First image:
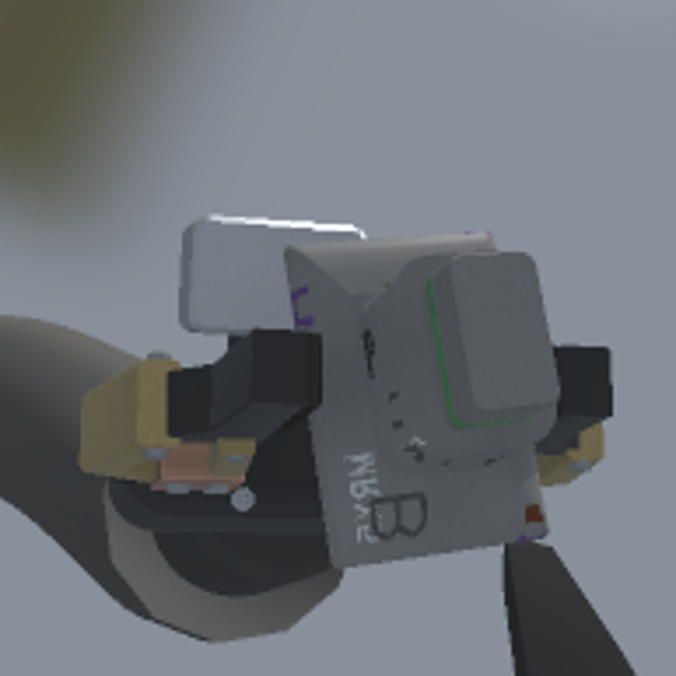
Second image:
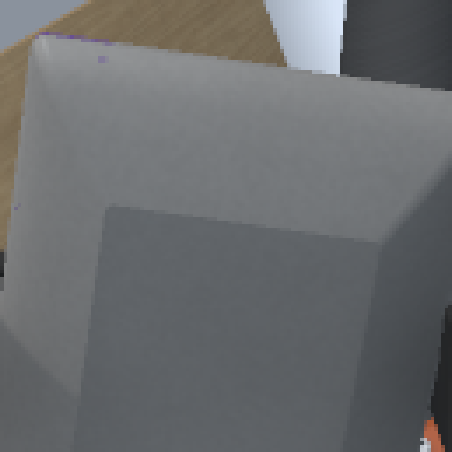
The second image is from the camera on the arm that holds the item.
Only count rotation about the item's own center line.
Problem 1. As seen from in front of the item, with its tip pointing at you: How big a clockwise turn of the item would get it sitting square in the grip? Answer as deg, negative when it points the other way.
8.6
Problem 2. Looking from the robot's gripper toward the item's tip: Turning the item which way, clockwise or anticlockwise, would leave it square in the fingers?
Anticlockwise
